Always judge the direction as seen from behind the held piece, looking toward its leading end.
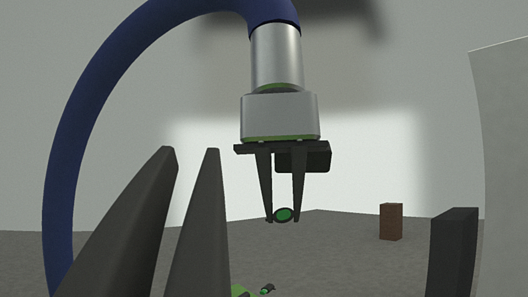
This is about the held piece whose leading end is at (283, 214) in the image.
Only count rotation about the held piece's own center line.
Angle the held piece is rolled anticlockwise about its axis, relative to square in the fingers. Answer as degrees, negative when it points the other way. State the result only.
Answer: -13

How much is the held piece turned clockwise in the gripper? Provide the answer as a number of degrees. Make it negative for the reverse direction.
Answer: 13
